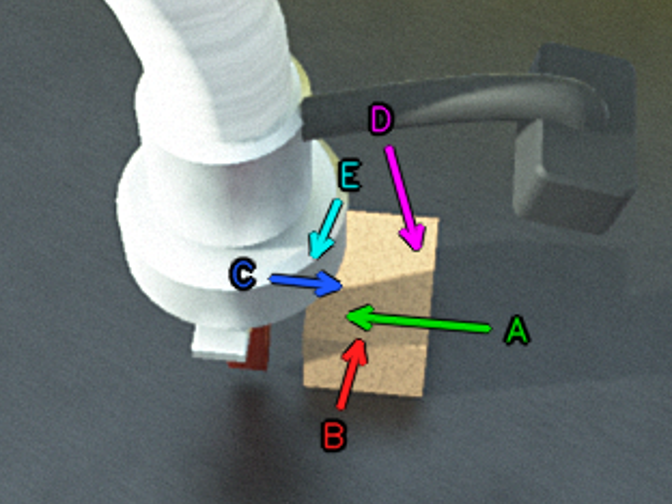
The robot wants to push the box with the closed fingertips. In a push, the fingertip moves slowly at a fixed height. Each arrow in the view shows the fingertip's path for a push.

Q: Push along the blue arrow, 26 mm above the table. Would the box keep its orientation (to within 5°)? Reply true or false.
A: true
